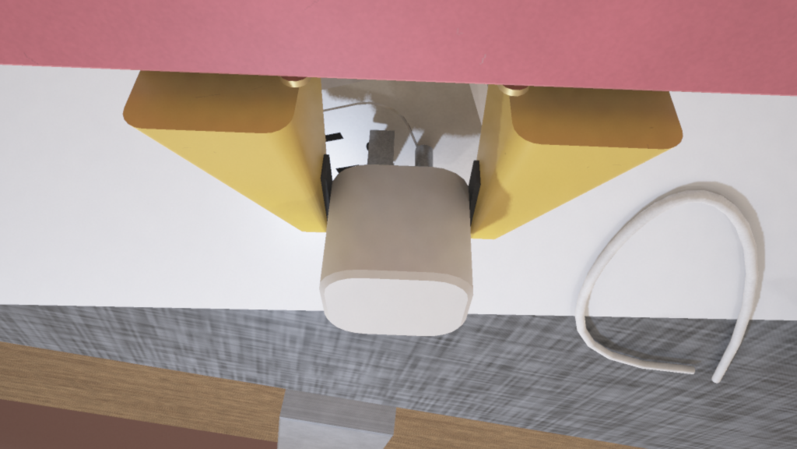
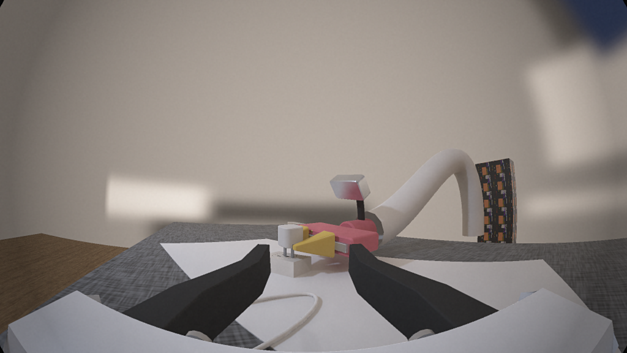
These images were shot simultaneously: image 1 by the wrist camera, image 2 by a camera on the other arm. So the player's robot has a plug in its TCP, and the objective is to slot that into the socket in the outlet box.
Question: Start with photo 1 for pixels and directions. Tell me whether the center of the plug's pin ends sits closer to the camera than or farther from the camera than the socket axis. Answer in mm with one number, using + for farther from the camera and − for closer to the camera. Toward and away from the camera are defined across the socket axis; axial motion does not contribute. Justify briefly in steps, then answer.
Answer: Photo 1: leading end at (401, 148), socket at (356, 151)
Photo 2: leading end at (290, 256), socket at (284, 255)
Let g be the gap along the axis, d the offset away from photo 1's camera, and s the offset to the right in photo 1
s ≈ 11.8 mm
In photo 1 it looks -3.1 mm out along the axis: 0.73 g + 0.68 d - 0.04 s = -3.1
In photo 2 it looks -1.3 mm out along the axis: 0.98 g - 0.09 d - 0.2 s = -1.3
Solving: g = 0.7 mm, d = -4.6 mm
Final answer: -4.6
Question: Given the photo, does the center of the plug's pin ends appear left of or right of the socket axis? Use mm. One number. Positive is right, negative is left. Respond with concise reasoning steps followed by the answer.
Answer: Leading end at (401, 148), socket at (356, 151)
Gap along the axis ≈ 0.7 mm
Pushed straight in, it lands at (402, 146)
Its miss has a component of 44.2 px right
Scale that way ≈ 3.73 px/mm
Offset = 44.2 / 3.73 = 11.8 mm
Final answer: 11.8
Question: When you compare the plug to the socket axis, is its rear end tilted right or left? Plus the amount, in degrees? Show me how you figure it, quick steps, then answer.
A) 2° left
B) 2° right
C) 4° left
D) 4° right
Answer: Leading end at (401, 148)
30 mm back along its center line: (398, 245)
If it were straight, that would be at (389, 241)
The difference has a component of 9.4 px right
At about 4.28 px/mm, that's 9.4 / 4.28 = 2.2 mm
Its rear end leans asin(2.2 / 30) = 4° that way, so its leading end points left
Final answer: D
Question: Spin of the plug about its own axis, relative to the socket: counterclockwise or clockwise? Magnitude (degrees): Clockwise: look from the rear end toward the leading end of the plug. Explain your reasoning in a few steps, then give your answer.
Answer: Across its leading end, its midline runs from (370, 147) to (432, 149)
Matched to the socket, that would run from (373, 154) to (431, 142)
So it's rolled about 21° clockwise
Final answer: 21° clockwise
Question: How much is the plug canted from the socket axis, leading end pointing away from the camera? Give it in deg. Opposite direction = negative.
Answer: -2
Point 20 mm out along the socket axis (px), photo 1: (344, 209)
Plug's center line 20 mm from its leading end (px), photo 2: (290, 243)
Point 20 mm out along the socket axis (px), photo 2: (284, 243)
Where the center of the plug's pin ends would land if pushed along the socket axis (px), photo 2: (290, 257)
